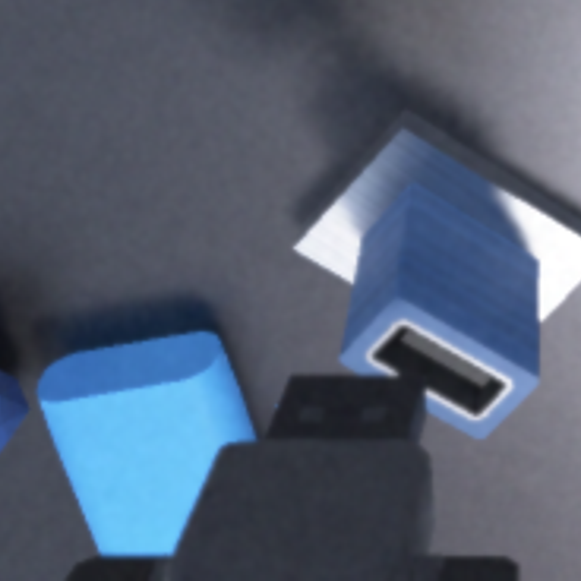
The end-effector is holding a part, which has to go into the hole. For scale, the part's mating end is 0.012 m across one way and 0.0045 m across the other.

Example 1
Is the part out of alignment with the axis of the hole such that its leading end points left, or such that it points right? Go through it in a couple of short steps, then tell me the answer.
Leading end at (359, 394)
20 mm back along its center line: (303, 558)
If it were straight, that would be at (331, 575)
The difference has a component of 29.0 px left
At about 13.15 px/mm, that's 29.0 / 13.15 = 2.2 mm
Its rear end leans asin(2.2 / 20) = 6° that way, so its leading end points right
Answer: right

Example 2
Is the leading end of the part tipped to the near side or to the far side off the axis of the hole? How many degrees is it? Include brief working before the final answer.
If it were straight, the part would be seen about 43° from end-on
It's seen about 39° from end-on
Its rear end leans 43 - 39 = 4° to the near side, so its leading end points to the far side
Answer: far side, 4°

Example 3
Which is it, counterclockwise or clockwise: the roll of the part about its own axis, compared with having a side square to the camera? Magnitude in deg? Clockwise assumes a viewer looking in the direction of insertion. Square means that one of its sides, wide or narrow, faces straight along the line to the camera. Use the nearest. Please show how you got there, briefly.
Across its leading end, its midline runs from (291, 393) to (426, 394)
Square to the camera, that would run from (293, 375) to (424, 412)
So it's rolled about 19° counterclockwise
Answer: counterclockwise, 19°

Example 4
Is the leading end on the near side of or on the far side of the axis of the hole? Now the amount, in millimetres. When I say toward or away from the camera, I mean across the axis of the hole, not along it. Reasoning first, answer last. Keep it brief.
Leading end at (359, 394), hole at (440, 370)
Gap along the axis ≈ 7.3 mm
Pushed straight in, it lands at (367, 338)
Its miss has a component of 27.0 px to the near side
Scale that way ≈ 8.43 px/mm
Offset = 27.0 / 8.43 = 3.2 mm
Answer: near side, 3.2 mm

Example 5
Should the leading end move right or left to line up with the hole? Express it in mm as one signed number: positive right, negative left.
+7.0

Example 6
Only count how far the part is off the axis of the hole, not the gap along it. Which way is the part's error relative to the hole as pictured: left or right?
Left

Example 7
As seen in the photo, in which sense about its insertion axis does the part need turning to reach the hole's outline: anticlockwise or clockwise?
clockwise

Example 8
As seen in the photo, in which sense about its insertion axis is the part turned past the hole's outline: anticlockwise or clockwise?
anticlockwise

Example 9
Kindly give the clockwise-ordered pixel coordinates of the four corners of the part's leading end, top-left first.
(289, 372), (425, 373), (428, 415), (293, 414)

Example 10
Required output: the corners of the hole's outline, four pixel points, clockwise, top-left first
(401, 322), (510, 384), (477, 417), (369, 357)

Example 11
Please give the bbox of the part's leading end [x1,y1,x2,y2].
[289, 372, 428, 415]
